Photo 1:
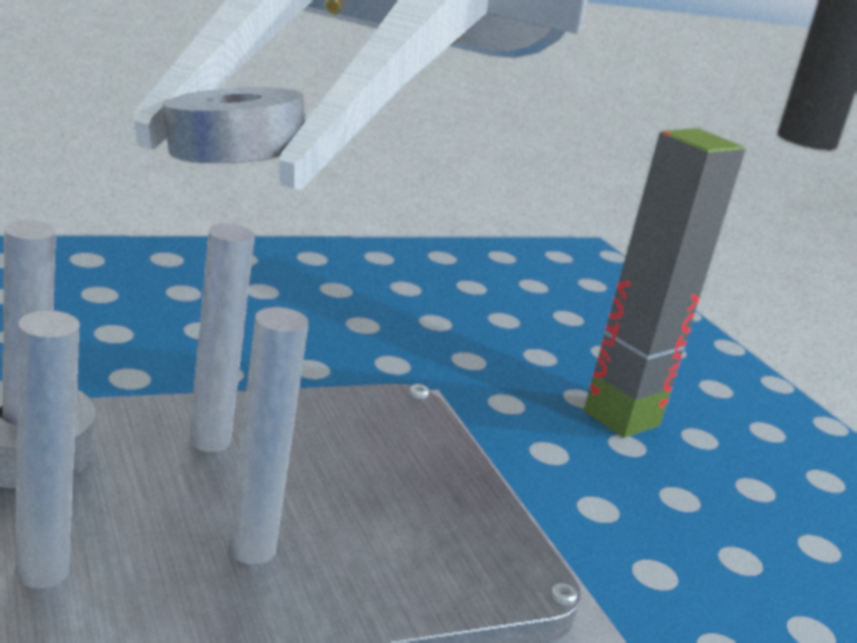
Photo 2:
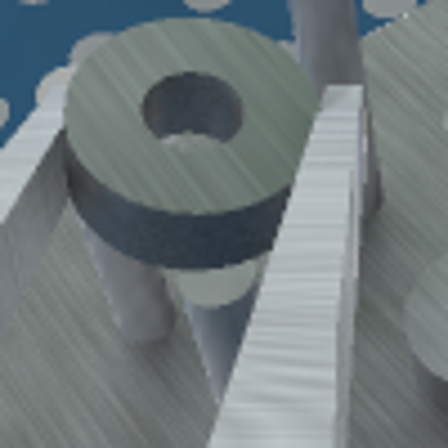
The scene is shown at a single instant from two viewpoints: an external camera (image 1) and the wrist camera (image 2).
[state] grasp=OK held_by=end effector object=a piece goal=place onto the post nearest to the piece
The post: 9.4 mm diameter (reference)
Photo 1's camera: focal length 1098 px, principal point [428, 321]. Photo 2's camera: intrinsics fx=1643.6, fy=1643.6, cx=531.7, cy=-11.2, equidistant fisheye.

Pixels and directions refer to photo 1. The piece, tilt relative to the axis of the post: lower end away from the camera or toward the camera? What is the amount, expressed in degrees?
toward, 6°

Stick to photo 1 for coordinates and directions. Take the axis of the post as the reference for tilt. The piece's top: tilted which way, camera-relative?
Away from the camera.

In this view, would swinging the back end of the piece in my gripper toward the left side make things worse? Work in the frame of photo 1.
Yes

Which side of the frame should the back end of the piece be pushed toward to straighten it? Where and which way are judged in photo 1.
Right
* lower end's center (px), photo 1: [238, 148]
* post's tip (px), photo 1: [231, 232]
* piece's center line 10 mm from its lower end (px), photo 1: [233, 98]
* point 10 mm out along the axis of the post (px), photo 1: [236, 186]
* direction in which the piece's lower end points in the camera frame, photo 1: [0.03, 0.93, 0.36]
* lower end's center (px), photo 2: [190, 170]
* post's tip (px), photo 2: [216, 274]
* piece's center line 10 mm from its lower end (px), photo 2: [193, 110]
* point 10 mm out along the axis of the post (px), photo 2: [200, 220]
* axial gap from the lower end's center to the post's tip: 0.0181 m
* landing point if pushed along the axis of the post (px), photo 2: [218, 272]
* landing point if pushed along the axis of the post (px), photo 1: [229, 232]
